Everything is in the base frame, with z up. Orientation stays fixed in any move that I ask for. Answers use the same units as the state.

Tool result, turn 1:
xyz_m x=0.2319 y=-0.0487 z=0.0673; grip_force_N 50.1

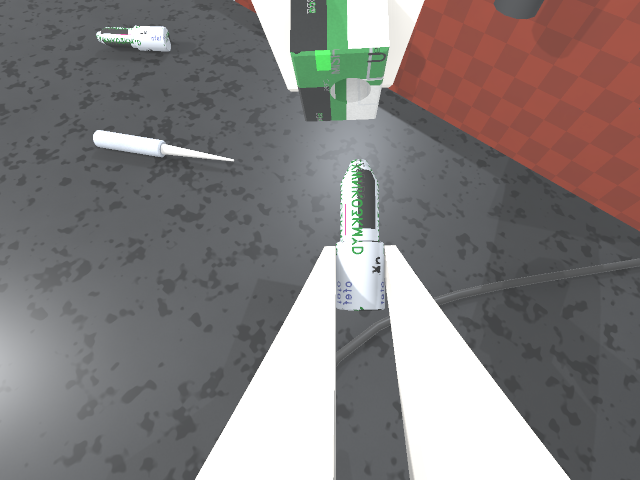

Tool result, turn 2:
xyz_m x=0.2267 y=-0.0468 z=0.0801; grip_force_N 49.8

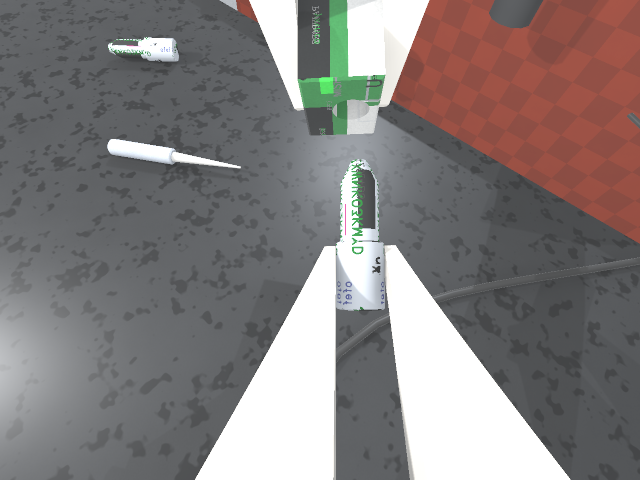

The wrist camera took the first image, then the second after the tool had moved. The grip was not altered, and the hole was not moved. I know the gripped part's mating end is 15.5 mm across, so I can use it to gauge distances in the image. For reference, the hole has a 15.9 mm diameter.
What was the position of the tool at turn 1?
x=0.2319 y=-0.0487 z=0.0673
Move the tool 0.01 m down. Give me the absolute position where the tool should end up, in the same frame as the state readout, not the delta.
x=0.2267 y=-0.0468 z=0.0701
